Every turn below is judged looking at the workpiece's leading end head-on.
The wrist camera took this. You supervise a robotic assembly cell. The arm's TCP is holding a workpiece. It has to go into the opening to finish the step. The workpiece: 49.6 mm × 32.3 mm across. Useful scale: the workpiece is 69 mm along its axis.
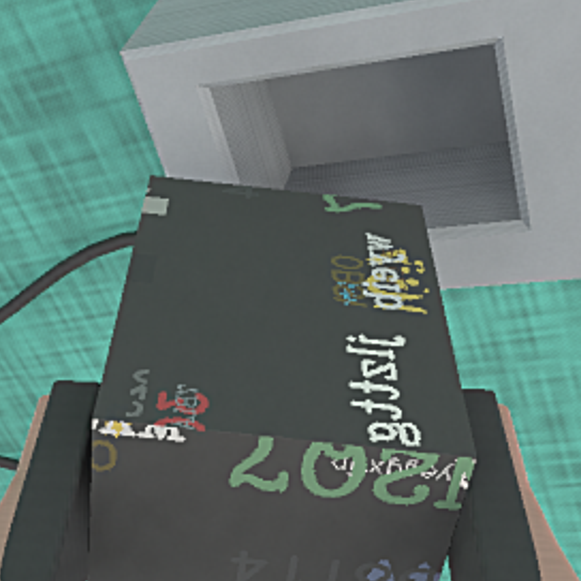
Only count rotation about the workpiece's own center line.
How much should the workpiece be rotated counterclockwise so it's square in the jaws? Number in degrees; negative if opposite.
-6
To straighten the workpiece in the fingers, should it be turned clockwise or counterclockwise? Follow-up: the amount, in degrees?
Clockwise, 6°
